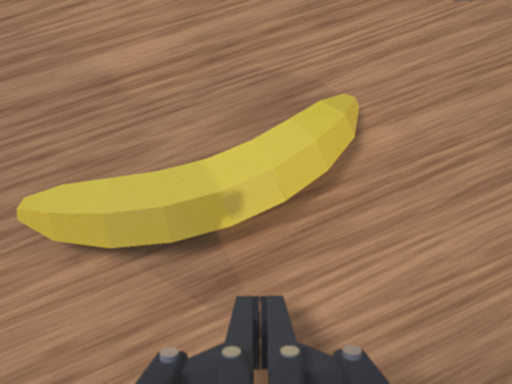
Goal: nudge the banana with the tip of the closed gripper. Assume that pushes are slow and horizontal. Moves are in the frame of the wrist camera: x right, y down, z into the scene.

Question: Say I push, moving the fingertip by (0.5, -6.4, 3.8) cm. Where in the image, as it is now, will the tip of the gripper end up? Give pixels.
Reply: (271, 136)

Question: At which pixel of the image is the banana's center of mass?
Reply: (212, 181)

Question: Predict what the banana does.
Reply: It slides, and turns counterclockwise by about 25° (seen from above).

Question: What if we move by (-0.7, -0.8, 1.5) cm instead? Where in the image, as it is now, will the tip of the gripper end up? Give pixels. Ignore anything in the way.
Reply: (240, 286)

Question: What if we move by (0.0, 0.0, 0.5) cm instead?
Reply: (260, 317)

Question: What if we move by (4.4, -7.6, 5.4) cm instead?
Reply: (360, 111)
